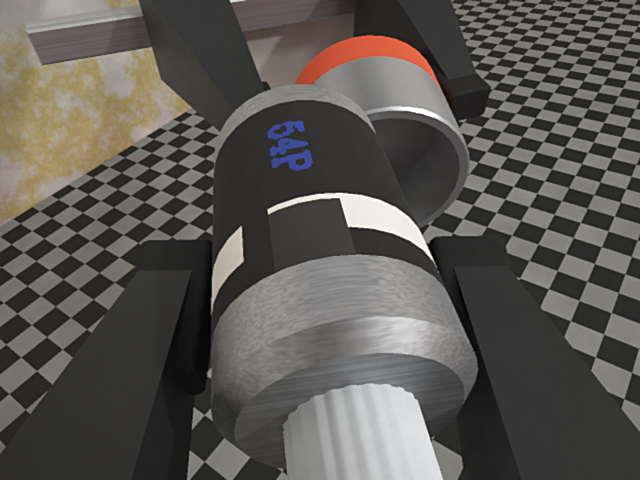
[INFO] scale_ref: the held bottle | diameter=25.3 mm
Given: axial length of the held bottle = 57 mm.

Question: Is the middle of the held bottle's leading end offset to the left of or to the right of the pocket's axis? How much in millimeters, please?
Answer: Left, 13 mm
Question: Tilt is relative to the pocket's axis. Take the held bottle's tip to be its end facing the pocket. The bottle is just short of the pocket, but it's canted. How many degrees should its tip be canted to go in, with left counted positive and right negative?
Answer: -4°
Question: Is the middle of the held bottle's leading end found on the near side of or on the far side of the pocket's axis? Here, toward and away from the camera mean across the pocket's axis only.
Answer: Near side
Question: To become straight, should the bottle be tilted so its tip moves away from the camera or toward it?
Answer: It should be tilted so its tip moves toward the camera.
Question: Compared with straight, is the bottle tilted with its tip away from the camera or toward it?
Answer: It's tilted with its tip away from the camera.
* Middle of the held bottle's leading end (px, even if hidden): x=296, y=154
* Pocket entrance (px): x=382, y=183
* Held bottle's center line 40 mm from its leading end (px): x=342, y=376
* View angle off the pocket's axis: 43 deg
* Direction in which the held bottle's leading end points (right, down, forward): [-0.15, -0.67, 0.72]
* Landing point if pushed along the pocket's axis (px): x=295, y=149
